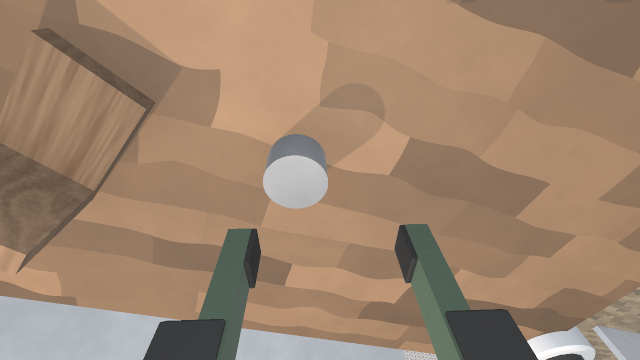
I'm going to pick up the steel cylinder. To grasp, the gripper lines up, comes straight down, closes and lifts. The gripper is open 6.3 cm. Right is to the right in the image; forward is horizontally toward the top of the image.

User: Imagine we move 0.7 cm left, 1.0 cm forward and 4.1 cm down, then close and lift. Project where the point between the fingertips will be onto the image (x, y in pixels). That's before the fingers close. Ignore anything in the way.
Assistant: (312, 171)

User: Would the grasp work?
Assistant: No

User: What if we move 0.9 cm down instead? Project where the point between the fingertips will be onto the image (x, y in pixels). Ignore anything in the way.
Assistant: (327, 225)

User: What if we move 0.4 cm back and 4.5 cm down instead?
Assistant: (323, 188)
